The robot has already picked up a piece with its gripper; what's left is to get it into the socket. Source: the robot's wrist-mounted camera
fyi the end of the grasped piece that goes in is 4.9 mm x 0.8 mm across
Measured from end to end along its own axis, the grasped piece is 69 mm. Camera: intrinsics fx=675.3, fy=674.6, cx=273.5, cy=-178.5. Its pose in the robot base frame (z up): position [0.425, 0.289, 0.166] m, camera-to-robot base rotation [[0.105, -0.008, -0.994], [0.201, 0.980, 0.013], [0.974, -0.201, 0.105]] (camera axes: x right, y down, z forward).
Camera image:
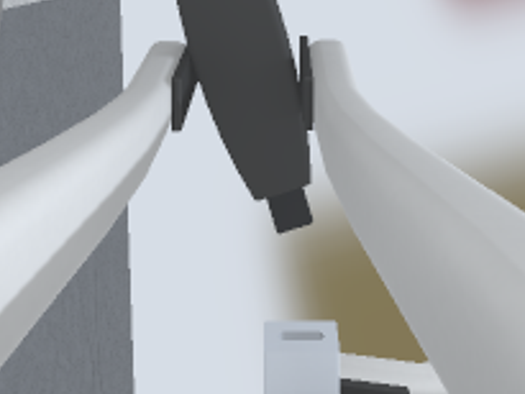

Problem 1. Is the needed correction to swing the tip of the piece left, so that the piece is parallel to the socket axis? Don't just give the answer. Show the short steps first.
Tip at [295, 227]
20 mm back along its center line: [248, 73]
If it were straight, that would be at [293, 69]
The difference has a component of 45.6 px left
At about 7.84 px/mm, that's 45.6 / 7.84 = 5.8 mm
Its rear end leans asin(5.8 / 20) = 17° that way, so its tip points right
So: Yes
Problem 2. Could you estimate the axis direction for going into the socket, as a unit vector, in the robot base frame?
[0.00, 0.98, -0.19]
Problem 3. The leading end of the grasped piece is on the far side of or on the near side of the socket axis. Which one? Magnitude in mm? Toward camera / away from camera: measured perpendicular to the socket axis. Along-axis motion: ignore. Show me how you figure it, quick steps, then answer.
Tip at [295, 227], socket at [300, 335]
Gap along the axis ≈ 12.5 mm
Pushed straight in, it lands at [296, 326]
Its miss has a component of 8.9 px to the far side
Scale that way ≈ 5.97 px/mm
Offset = 8.9 / 5.97 = 1.5 mm
So: Far side, 1.5 mm
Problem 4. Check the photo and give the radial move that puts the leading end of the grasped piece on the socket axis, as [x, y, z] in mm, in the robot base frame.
[1.6, 0.1, 0.4]
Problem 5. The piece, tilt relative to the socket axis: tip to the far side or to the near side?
Near side
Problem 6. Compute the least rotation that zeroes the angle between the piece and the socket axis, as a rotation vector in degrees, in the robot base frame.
[-16, 1, 5]
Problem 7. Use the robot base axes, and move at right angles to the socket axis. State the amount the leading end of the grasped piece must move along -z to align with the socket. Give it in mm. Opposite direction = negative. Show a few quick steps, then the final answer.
Move right ≈ 0.6 mm, along [0.13, 0.19, 0.97]
Move to the far side ≈ -1.5 mm, along [-0.99, 0.03, 0.13]
z: 0.6 × 0.97 + -1.5 × 0.13 = 0.4 mm
So: -0.4
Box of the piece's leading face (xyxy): [277, 220, 313, 234]
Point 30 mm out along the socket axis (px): [298, 93]
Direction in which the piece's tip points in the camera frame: [0.30, 0.95, -0.07]
